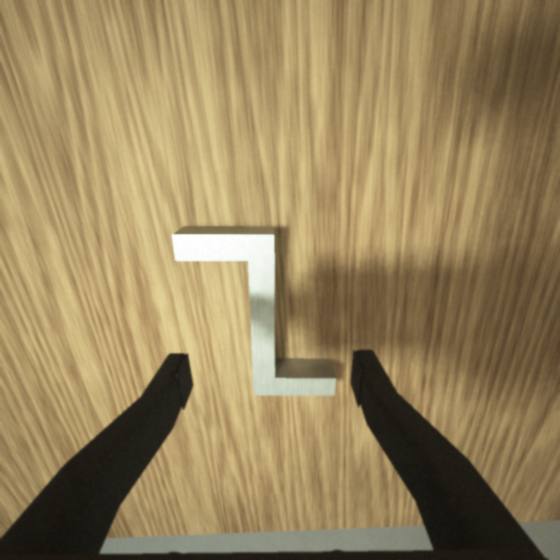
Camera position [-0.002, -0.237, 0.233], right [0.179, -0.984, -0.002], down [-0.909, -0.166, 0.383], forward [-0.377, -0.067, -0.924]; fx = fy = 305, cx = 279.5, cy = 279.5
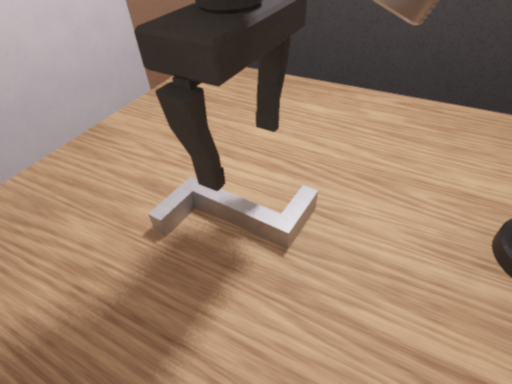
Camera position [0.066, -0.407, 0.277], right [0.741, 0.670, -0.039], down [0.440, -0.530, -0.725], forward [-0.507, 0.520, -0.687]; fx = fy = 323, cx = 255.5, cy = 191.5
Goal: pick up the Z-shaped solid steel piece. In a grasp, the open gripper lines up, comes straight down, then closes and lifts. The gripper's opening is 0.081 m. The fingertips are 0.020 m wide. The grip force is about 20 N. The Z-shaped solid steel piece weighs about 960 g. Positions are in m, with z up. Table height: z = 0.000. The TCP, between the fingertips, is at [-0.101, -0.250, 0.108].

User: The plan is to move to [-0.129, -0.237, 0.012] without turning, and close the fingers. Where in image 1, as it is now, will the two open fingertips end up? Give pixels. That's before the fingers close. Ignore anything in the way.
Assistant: [204, 319] and [302, 317]

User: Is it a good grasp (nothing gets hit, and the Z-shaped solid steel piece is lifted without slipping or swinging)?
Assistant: Yes.
